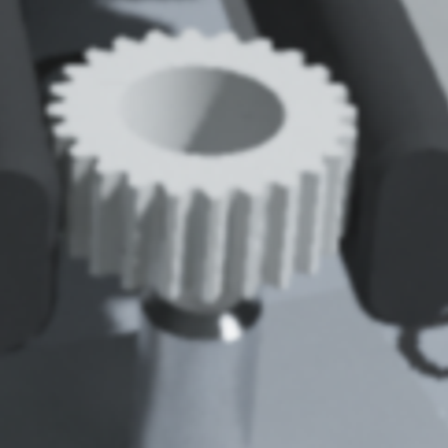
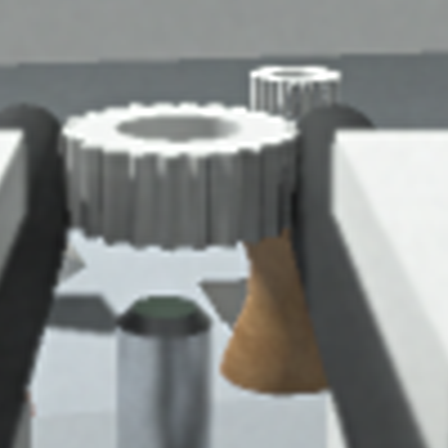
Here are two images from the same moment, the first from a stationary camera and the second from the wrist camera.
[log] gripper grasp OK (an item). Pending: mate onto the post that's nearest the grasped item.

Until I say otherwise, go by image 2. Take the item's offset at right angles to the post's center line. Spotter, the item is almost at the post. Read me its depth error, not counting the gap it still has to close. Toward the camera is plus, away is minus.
-2.6 mm
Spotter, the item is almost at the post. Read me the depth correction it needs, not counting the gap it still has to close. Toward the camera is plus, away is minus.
+2.6 mm
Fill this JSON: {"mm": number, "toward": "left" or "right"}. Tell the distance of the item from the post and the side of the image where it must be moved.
{"mm": 1.9, "toward": "left"}
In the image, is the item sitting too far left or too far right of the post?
Right
